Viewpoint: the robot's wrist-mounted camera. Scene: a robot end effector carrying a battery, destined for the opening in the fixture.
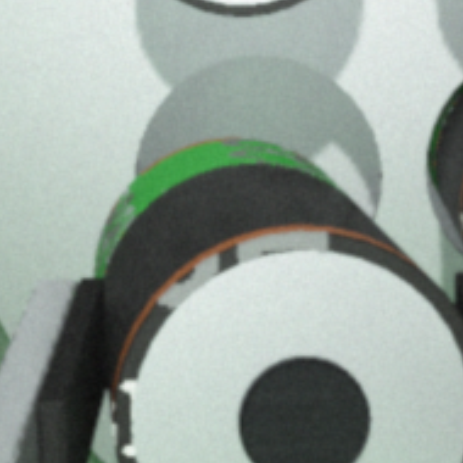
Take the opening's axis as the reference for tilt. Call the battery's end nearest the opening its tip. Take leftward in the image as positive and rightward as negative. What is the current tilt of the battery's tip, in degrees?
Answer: 6.9°
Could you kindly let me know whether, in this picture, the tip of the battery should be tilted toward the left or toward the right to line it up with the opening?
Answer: The tip should be tilted toward the right.
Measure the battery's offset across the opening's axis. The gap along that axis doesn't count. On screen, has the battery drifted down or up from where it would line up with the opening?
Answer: Down
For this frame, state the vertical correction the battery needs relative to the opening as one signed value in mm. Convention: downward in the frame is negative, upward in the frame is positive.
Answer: +1.9 mm
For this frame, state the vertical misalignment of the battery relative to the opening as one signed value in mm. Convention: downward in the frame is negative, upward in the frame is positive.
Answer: -1.9 mm
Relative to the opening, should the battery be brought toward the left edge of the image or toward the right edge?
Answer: It should be brought toward the right edge.
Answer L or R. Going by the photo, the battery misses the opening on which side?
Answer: L
